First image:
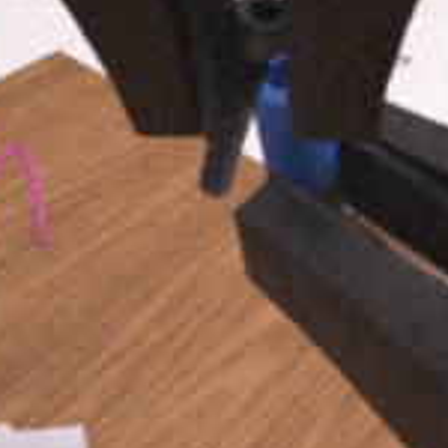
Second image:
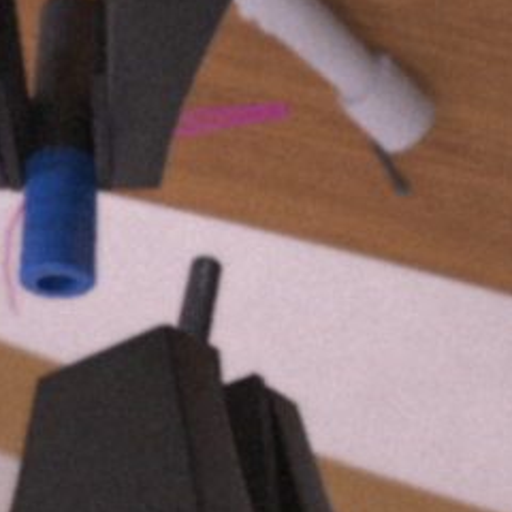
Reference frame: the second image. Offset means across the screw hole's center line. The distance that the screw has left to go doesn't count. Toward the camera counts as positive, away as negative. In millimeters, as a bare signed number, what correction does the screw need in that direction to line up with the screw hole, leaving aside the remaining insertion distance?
-6
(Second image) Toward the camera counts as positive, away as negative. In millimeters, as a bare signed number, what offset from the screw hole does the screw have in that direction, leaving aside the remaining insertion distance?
6
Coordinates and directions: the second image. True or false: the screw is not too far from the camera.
True
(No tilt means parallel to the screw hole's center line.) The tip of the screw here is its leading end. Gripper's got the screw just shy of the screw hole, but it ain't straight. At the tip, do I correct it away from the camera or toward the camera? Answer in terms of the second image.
Toward
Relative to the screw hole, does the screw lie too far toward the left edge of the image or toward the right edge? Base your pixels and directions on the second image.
It lies too far toward the right edge.
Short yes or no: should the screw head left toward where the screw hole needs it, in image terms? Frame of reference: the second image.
Yes
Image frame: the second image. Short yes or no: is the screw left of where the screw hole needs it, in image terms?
No
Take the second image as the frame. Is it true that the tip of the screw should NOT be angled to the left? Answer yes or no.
no
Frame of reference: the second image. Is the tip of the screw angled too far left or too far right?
Too far right
